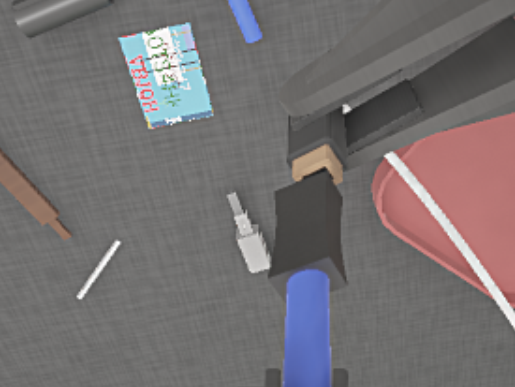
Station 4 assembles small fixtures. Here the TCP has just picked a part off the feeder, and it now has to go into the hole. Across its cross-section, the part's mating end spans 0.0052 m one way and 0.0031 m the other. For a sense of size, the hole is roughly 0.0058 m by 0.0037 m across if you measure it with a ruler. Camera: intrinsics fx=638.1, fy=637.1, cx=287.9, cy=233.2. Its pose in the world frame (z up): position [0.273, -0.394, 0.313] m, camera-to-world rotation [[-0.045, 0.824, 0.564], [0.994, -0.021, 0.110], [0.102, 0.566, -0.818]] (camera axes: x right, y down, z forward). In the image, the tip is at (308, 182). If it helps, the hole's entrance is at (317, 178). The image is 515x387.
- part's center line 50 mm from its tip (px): (307, 355)
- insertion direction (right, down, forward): [0.02, -0.65, 0.76]
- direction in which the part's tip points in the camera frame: [0.03, -0.66, 0.75]
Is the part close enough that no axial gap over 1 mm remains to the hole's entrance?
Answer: yes
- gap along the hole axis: 0.2 mm
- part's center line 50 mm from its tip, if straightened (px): (309, 354)
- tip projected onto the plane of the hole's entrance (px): (308, 182)
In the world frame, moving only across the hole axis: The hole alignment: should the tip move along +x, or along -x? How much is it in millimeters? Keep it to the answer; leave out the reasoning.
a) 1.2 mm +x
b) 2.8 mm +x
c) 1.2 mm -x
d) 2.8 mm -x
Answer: c
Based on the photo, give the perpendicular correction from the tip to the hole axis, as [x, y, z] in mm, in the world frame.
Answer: [-1.2, 1.9, 0.4]
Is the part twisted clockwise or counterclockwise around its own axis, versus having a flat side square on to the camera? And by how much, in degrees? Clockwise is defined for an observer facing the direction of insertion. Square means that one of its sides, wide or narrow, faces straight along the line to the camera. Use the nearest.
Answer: counterclockwise, 27 deg
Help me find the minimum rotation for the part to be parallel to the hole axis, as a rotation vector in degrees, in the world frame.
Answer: [0, 0, 0]
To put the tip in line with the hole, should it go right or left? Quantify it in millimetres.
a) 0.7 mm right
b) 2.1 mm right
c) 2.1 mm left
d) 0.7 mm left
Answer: b
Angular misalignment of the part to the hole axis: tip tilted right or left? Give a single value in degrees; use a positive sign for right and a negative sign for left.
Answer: 1
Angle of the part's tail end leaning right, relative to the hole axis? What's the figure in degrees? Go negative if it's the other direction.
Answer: -1
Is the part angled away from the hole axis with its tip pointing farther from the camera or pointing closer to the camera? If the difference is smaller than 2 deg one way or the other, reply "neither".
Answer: neither
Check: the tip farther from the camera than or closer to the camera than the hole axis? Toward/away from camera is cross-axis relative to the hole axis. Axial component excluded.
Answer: farther
